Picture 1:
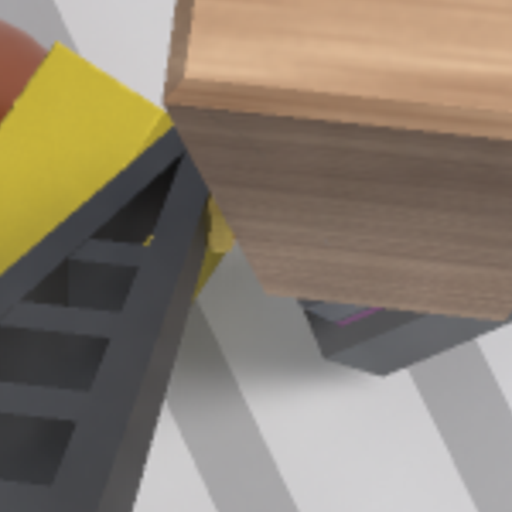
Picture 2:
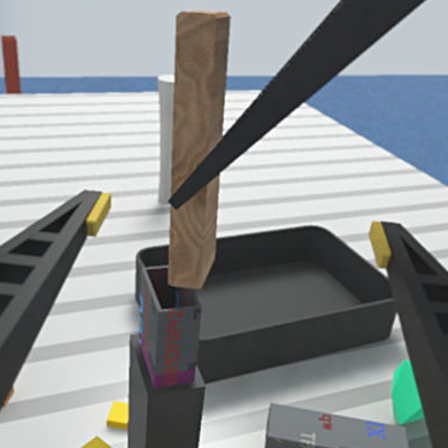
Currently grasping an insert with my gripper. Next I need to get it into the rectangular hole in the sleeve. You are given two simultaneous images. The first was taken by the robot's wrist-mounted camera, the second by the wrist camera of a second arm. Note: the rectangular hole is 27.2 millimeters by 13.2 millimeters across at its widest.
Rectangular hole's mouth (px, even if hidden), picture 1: (394, 192)
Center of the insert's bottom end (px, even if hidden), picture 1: (390, 255)
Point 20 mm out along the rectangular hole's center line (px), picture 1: (380, 164)
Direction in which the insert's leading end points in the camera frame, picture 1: [0.04, 0.15, 0.99]
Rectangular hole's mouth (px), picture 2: (170, 286)
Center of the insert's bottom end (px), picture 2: (192, 273)
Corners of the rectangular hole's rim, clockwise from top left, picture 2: (145, 269), (178, 266), (197, 305), (161, 309)
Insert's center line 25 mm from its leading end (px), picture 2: (195, 210)
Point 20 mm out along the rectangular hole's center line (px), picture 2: (173, 240)
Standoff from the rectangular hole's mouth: 7 mm
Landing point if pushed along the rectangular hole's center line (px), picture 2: (191, 289)
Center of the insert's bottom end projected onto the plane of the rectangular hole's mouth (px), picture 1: (395, 261)

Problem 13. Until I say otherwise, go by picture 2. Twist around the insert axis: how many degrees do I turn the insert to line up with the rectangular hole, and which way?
29.1°, counterclockwise

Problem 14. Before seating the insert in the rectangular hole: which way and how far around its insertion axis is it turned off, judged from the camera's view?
clockwise 29.1°

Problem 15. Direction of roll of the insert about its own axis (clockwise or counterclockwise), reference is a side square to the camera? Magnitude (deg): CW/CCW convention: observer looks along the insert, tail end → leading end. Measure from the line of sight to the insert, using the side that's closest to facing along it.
11.5° clockwise

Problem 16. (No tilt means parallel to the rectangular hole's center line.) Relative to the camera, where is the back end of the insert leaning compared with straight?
Away from the camera

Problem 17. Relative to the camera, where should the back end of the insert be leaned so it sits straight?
Toward the camera

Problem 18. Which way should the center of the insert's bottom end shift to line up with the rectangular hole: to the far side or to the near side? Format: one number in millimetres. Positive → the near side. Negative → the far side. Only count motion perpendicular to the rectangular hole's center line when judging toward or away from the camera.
-1

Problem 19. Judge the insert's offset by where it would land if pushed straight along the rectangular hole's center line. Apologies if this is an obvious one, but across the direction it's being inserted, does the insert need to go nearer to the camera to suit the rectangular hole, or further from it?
further

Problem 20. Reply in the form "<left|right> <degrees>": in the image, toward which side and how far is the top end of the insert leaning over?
left 1.7

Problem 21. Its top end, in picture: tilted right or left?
left

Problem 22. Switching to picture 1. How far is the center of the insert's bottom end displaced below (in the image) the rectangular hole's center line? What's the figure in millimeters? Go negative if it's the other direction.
8

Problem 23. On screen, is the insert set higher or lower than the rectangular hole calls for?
lower
